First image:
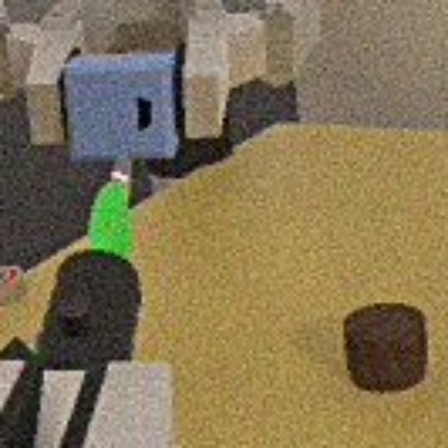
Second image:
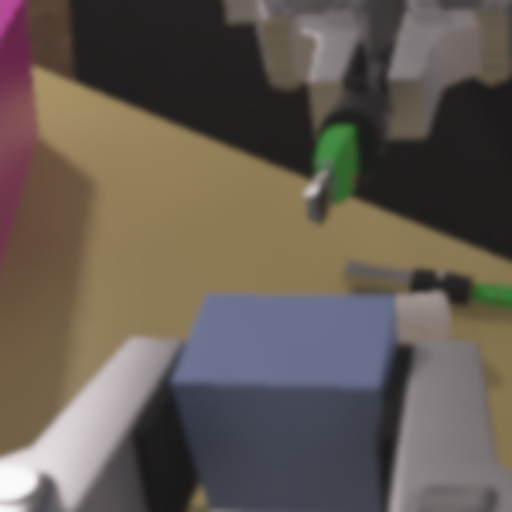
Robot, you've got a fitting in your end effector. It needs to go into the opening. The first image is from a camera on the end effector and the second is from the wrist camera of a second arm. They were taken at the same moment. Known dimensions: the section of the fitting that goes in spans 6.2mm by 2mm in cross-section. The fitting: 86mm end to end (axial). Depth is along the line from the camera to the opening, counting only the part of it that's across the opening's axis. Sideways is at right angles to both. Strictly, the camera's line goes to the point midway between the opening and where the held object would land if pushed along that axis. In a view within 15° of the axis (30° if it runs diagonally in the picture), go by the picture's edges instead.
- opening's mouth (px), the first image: x=144, y=113
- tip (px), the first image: x=126, y=168
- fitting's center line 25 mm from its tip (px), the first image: x=107, y=249
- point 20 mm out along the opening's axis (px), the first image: x=131, y=135
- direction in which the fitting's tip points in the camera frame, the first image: [0.01, -0.54, 0.84]
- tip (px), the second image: x=312, y=208
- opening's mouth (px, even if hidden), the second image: x=267, y=356
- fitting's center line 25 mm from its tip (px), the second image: x=339, y=160
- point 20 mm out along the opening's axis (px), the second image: x=297, y=258
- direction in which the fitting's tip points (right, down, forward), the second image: [-0.03, 0.32, -0.95]
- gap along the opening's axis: 36 mm
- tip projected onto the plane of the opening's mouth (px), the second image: x=262, y=368
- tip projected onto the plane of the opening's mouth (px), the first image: x=149, y=123
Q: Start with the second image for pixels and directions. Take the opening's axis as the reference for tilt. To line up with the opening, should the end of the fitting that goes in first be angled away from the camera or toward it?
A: away
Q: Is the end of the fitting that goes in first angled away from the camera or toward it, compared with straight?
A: toward
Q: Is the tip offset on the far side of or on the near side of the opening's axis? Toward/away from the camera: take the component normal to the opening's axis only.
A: far side
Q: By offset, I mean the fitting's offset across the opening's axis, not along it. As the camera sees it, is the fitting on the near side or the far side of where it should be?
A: the far side
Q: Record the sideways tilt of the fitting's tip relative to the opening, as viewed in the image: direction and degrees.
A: Left, 4°
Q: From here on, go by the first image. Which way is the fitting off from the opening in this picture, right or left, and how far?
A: Right, 1 mm
